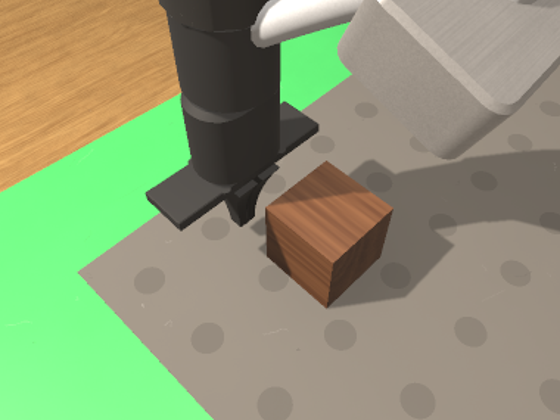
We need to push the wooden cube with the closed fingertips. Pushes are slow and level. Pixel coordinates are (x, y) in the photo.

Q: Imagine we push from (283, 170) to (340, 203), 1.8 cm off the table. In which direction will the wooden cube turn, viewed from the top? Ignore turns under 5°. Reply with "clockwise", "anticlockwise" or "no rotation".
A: clockwise
